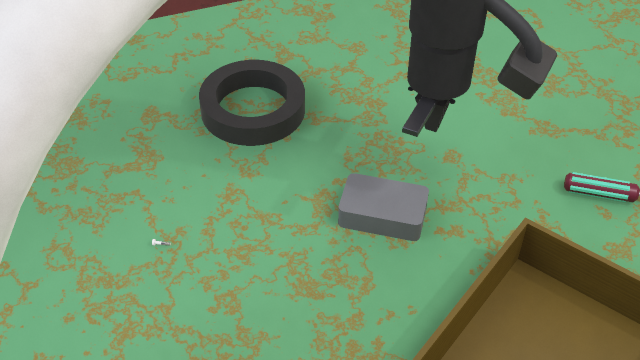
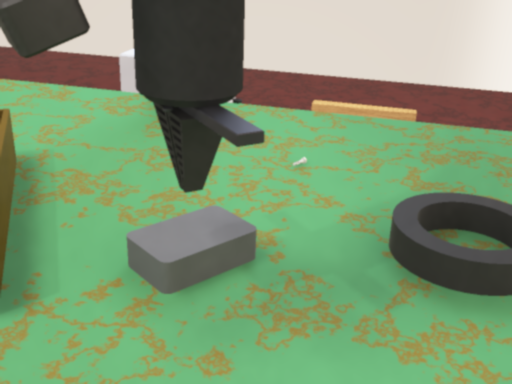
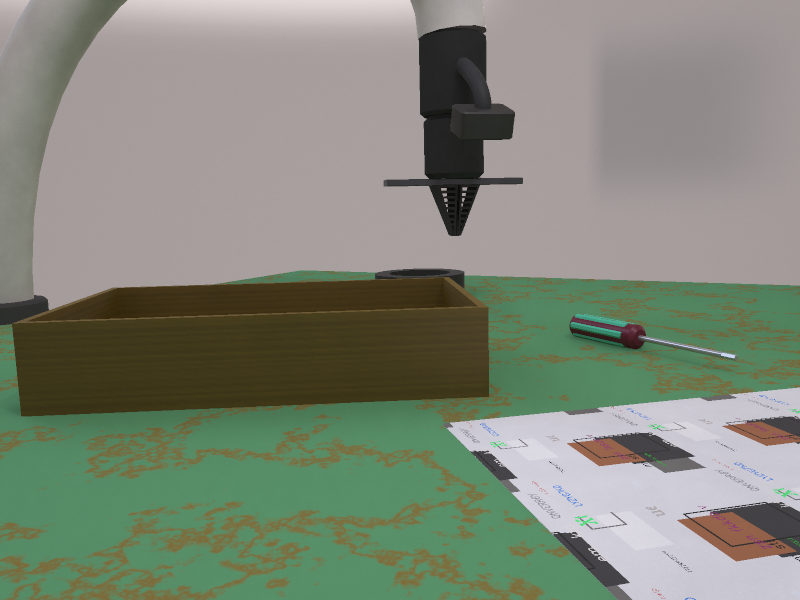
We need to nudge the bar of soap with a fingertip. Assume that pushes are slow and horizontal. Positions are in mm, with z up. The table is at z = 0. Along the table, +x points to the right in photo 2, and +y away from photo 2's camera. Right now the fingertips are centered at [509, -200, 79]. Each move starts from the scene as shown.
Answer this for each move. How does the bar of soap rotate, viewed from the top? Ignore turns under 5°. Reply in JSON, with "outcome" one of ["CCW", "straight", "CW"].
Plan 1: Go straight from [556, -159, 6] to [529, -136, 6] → {"outcome": "CCW"}
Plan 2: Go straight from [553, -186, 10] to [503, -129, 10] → {"outcome": "CCW"}
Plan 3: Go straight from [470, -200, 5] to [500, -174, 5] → {"outcome": "CCW"}
